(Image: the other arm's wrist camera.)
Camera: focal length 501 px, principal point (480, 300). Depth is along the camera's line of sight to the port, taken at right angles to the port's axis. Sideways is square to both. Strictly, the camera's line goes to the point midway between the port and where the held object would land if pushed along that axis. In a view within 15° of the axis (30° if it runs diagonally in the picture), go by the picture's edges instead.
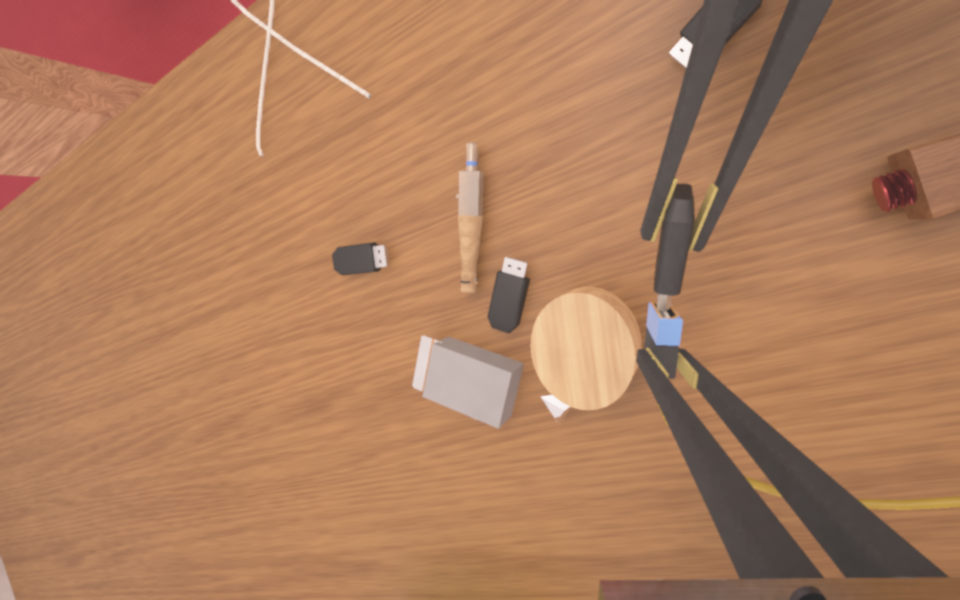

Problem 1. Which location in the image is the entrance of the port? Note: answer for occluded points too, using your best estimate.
(665, 310)
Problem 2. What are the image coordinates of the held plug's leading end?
(663, 300)
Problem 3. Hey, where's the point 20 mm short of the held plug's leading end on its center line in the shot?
(671, 254)
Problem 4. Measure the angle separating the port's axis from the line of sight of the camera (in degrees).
70
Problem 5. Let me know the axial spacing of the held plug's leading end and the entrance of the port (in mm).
2.2
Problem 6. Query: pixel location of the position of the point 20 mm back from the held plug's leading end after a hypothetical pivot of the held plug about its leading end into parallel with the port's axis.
(669, 248)
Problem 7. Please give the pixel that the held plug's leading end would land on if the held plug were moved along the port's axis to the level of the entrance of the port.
(663, 305)
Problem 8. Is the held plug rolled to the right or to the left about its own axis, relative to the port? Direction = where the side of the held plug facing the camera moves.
Left
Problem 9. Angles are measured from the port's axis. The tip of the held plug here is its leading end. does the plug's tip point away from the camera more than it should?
yes
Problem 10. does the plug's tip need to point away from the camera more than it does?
no
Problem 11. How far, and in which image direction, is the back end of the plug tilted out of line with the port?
3° to the right
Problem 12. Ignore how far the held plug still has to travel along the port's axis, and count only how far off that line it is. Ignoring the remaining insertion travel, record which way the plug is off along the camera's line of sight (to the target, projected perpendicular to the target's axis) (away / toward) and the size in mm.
Away, 4.8 mm
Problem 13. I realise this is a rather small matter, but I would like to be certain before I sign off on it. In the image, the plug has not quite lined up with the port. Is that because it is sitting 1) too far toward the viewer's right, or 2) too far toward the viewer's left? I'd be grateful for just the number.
2
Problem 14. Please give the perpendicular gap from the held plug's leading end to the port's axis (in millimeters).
4.9
